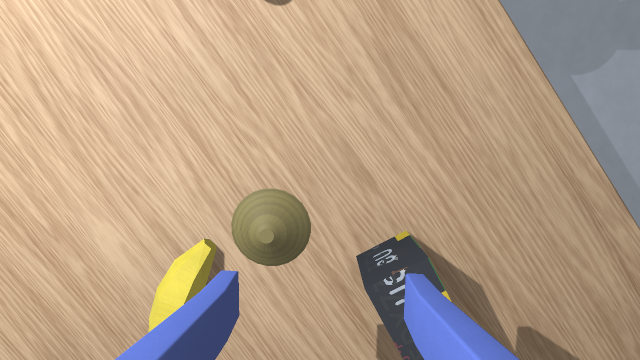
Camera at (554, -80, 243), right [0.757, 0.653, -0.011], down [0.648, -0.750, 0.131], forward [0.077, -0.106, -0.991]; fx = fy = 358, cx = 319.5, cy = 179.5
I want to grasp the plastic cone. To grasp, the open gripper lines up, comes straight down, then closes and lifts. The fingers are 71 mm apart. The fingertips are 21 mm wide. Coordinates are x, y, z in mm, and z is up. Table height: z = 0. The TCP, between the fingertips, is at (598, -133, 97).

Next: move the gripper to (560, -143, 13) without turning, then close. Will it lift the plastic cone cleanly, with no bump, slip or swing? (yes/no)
no
